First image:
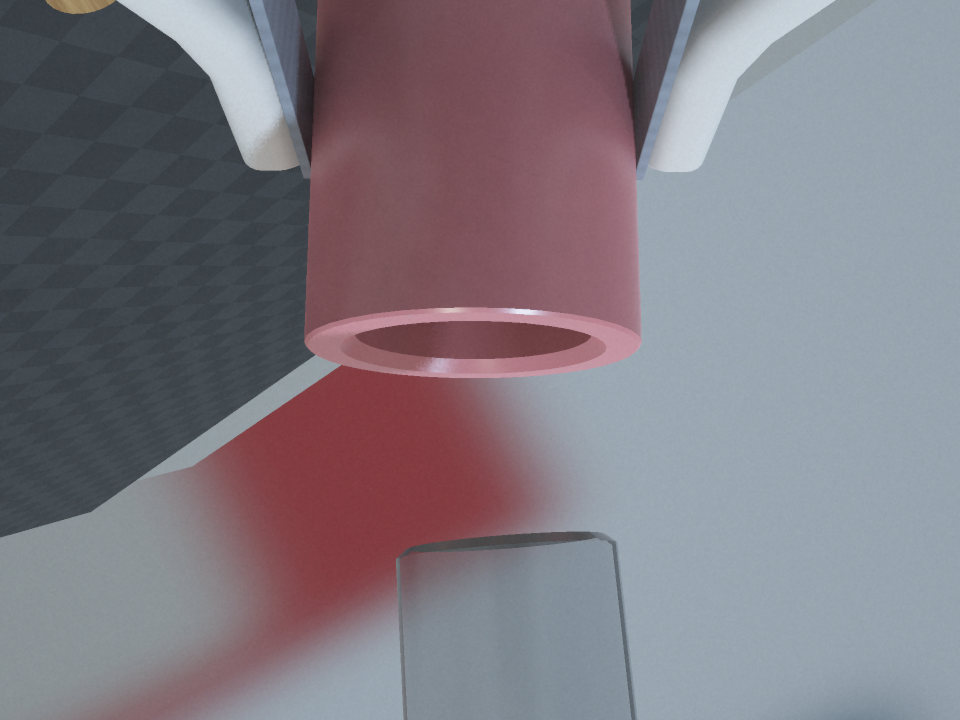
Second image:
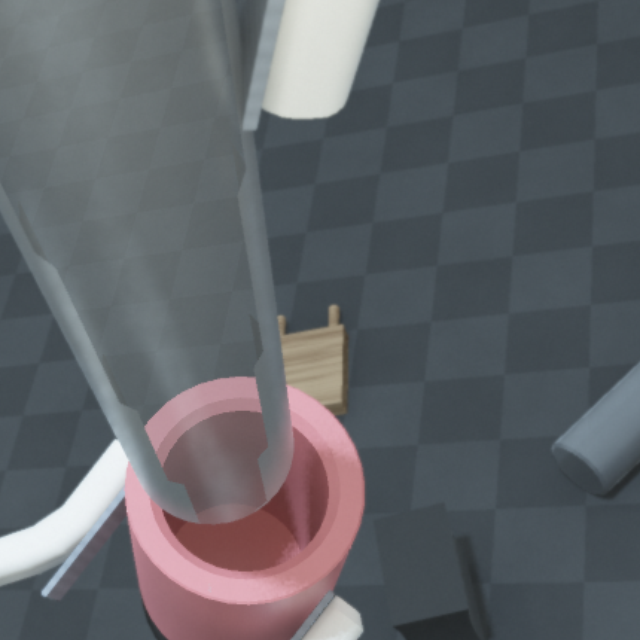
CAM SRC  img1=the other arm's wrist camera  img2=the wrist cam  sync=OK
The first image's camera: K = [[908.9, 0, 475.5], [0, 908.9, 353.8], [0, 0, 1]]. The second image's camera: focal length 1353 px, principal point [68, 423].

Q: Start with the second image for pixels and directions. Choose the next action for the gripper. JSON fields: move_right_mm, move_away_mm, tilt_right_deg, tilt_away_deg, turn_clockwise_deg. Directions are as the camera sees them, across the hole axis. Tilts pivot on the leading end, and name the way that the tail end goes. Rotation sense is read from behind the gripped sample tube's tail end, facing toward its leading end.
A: {"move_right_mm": 5.4, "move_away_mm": 1.4, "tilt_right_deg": 6, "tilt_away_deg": 1, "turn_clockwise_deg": 0}
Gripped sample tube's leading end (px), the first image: [505, 542]
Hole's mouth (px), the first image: [473, 351]
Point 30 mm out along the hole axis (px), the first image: [472, 610]
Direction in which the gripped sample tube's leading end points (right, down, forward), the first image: [-0.07, -0.96, 0.27]
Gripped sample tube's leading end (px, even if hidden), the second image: [212, 447]
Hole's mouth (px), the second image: [243, 486]
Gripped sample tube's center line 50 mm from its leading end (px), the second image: [171, 316]
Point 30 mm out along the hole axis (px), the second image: [250, 424]
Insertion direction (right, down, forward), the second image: [0.09, 0.34, 0.94]
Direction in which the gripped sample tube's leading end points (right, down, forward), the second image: [0.20, 0.33, 0.93]
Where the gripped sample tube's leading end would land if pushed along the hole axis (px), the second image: [210, 491]
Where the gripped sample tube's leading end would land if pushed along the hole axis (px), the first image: [504, 344]
